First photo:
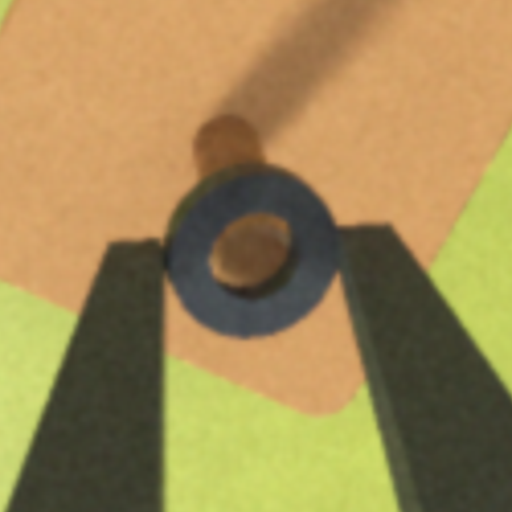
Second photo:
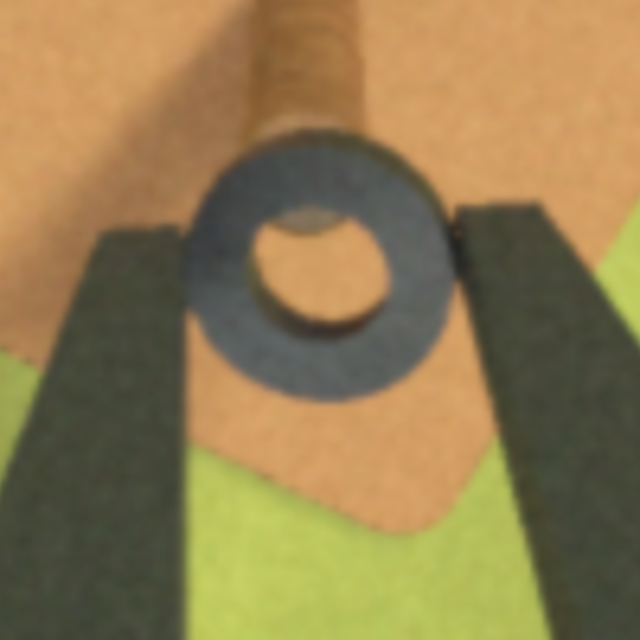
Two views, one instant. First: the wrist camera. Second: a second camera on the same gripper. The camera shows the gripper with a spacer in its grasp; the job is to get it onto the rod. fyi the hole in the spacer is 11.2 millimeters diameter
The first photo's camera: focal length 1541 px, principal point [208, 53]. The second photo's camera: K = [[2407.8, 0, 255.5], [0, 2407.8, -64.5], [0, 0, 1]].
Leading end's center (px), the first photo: [246, 243]
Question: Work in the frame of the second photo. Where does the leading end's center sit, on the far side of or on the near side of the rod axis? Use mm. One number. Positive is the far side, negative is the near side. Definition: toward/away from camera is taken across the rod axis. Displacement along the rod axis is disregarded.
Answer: 4.7
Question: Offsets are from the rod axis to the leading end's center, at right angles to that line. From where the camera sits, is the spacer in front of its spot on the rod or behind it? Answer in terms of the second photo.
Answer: behind
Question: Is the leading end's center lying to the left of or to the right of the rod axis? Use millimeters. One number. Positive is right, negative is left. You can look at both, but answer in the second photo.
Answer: 1.7
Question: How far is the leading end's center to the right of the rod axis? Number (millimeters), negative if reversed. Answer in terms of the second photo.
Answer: 1.7
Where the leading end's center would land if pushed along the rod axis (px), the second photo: [325, 233]
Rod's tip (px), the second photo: [304, 178]
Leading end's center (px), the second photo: [326, 253]
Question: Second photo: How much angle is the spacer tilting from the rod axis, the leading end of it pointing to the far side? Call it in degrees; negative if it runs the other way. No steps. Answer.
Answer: 0
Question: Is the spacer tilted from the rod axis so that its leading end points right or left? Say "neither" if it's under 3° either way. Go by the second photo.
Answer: Right
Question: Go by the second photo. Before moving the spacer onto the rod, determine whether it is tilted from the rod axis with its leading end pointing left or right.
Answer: Right
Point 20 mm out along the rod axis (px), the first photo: [274, 332]
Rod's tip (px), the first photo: [256, 264]
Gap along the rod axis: 4.3 mm
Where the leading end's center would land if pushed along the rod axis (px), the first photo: [243, 230]
